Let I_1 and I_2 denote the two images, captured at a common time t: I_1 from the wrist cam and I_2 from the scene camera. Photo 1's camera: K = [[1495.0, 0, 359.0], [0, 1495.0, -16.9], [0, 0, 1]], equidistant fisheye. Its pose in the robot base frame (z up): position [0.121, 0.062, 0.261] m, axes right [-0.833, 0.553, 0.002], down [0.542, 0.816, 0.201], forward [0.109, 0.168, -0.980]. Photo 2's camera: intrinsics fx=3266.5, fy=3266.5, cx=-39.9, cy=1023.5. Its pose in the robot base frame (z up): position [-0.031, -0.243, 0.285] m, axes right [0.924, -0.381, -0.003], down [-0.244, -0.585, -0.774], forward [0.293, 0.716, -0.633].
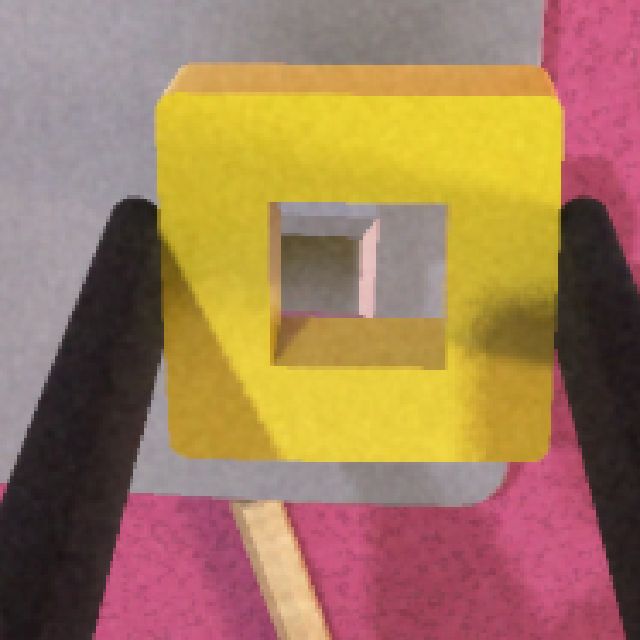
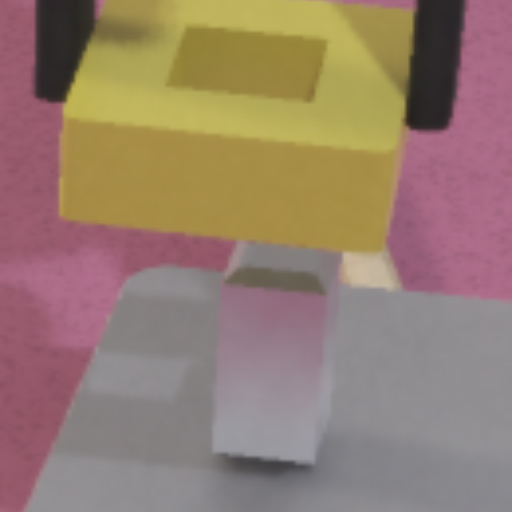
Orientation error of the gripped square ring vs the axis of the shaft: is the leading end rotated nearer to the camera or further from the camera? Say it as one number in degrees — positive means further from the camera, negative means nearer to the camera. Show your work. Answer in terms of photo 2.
Leading end at (239, 164)
10 mm back along its center line: (245, 92)
If it were straight, that would be at (243, 91)
The difference has a component of 1.1 px nearer to the camera
At about 3.21 px/mm, that's 1.1 / 3.21 = 0.3 mm
Its rear end leans asin(0.3 / 10) = 2° that way, so its leading end points further from the camera
Final answer: +2
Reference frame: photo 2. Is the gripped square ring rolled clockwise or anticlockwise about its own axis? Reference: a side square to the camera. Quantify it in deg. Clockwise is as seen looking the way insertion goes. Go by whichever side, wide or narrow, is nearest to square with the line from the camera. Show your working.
Across its leading end, its midline runs from (82, 147) to (398, 181)
Square to the camera, that would run from (81, 153) to (399, 175)
So it's rolled about 5° clockwise
Final answer: Clockwise, 5°
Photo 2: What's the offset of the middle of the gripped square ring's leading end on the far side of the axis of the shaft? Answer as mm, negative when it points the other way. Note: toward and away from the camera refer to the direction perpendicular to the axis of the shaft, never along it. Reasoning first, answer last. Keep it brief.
Photo 2: leading end at (239, 164), shaft at (283, 252)
Photo 1: leading end at (362, 242), shaft at (318, 274)
Let g be the gap along the axis, d the offset away from photo 2's camera, and s the offset to the right in photo 2
s ≈ -6.5 mm
In photo 2 it looks 10.9 mm out along the axis: 0.9 g + 0.44 d = 10.9
In photo 1 it looks -3.9 mm out along the axis: 0.39 g + 0.91 d + 0.15 s = -3.9
Solving: g = 17.3 mm, d = -10.6 mm
Final answer: -10.6
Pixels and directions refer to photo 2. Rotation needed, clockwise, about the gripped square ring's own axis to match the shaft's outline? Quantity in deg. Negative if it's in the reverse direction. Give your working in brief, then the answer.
Across its leading end, its midline runs from (82, 147) to (398, 181)
Matched to the shaft, that would run from (83, 144) to (397, 184)
So it's rolled about 2° anticlockwise
Final answer: +2
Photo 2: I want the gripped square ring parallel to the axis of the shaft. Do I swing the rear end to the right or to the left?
Left
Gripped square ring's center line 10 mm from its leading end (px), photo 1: (359, 273)
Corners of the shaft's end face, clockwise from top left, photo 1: (278, 234), (362, 237), (358, 313), (276, 310)
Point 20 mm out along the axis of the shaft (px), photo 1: (314, 341)
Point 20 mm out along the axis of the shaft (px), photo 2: (292, 112)
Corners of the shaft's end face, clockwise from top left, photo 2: (251, 231), (327, 239), (315, 273), (238, 265)
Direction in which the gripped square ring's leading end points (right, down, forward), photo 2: [-0.02, 0.75, 0.66]
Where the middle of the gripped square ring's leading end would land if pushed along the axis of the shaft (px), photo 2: (233, 285)
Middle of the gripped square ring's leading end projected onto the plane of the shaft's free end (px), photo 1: (361, 191)
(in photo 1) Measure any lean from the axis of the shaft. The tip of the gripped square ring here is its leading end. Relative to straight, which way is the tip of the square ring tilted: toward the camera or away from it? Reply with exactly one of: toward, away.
away
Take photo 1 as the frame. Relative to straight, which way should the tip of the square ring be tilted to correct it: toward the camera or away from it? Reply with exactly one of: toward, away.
toward
